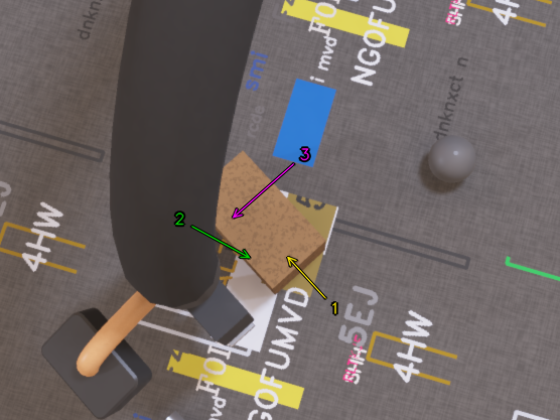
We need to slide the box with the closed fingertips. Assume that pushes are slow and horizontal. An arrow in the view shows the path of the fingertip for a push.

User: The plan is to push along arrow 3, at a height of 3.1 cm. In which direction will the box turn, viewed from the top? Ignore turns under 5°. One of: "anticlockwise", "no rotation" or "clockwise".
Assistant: anticlockwise
